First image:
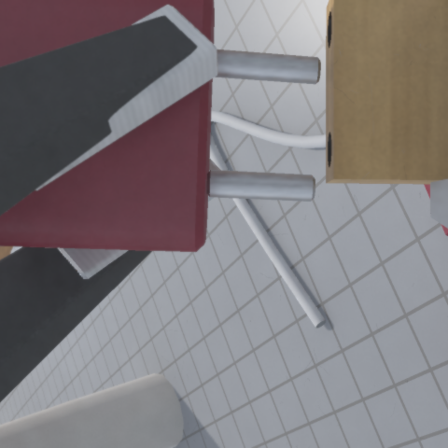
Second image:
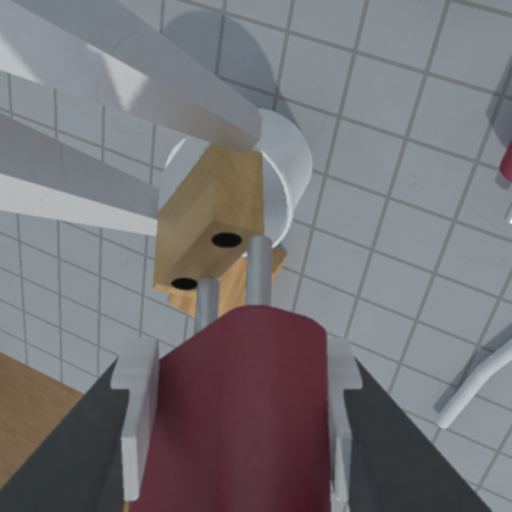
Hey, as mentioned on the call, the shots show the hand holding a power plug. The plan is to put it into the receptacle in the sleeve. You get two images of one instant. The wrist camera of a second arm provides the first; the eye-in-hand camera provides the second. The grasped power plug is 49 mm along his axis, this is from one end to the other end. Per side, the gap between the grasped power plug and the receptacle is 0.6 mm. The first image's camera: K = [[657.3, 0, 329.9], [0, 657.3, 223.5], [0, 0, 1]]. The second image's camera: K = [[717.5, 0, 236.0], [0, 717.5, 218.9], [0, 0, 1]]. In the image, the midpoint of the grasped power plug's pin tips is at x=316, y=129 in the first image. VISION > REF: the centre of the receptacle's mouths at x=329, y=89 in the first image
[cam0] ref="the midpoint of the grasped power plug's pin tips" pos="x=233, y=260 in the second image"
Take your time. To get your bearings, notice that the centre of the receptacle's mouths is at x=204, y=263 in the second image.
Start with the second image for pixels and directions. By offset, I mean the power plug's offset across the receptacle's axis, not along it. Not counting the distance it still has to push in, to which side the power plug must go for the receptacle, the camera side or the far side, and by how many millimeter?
To the far side, 4.1 mm.
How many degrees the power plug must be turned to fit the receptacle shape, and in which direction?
3.2° counterclockwise
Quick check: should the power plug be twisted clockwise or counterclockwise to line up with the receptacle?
counterclockwise
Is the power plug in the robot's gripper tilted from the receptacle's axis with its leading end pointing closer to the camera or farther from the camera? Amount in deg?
closer, 1.2°
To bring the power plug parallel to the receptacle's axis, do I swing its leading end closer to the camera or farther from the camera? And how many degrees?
farther, 1.2°
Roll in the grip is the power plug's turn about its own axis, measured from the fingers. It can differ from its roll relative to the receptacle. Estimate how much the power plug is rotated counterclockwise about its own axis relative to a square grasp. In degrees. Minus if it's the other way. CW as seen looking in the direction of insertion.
-29.8
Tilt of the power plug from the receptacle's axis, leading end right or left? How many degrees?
right, 2.4°
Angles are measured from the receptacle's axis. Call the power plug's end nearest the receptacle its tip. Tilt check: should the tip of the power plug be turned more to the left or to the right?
left
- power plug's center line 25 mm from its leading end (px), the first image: x=158, y=120
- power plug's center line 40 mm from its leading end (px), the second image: x=221, y=488
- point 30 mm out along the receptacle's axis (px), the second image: x=200, y=419
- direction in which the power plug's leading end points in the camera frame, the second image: [0.04, -0.85, 0.52]
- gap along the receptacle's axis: 1.7 mm
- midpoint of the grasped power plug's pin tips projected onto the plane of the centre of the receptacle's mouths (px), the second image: x=233, y=252
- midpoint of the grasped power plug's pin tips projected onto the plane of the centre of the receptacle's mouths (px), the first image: x=327, y=130
